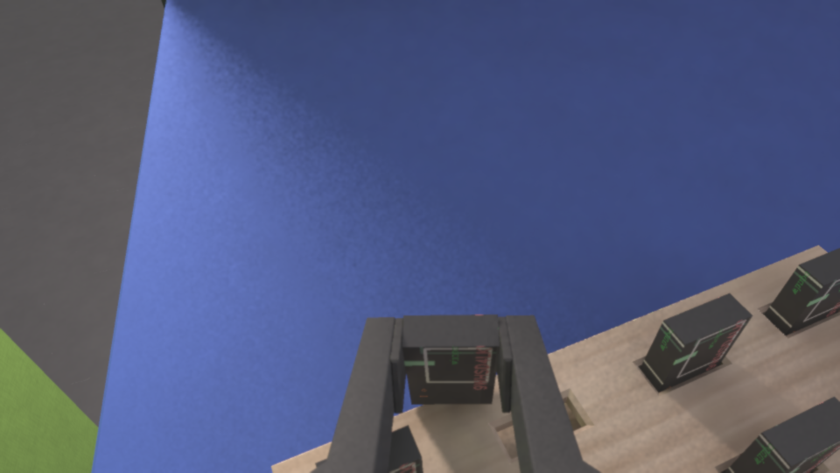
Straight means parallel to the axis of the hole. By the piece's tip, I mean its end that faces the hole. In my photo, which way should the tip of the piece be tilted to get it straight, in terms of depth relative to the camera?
Toward the camera
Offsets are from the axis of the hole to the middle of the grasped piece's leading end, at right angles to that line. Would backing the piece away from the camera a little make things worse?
Yes
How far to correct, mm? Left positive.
-27.6 mm
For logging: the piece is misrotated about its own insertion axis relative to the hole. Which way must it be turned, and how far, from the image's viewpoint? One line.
counterclockwise 24 degrees
